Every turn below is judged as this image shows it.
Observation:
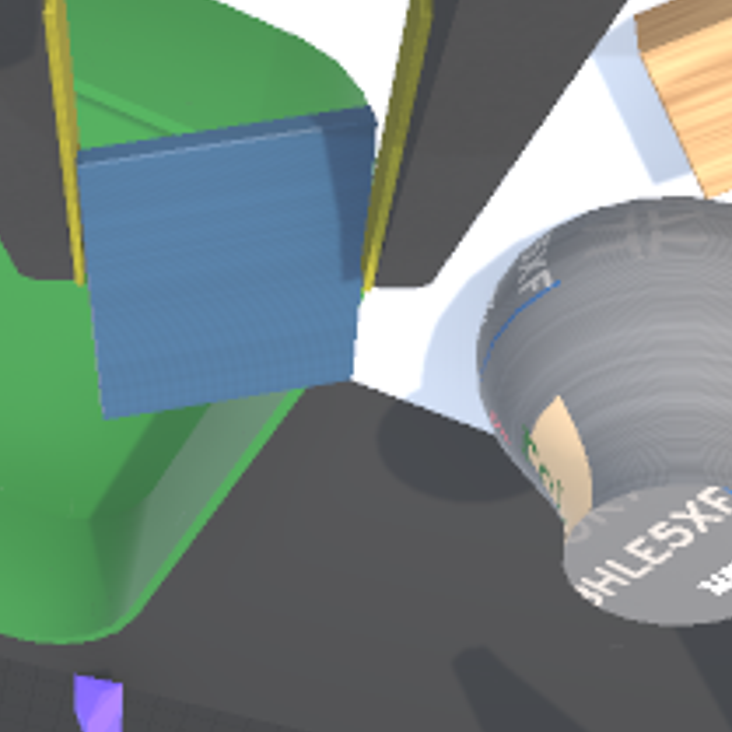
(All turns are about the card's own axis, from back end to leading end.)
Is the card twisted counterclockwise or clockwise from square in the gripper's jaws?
Counterclockwise
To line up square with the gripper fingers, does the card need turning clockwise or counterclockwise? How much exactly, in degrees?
13° clockwise
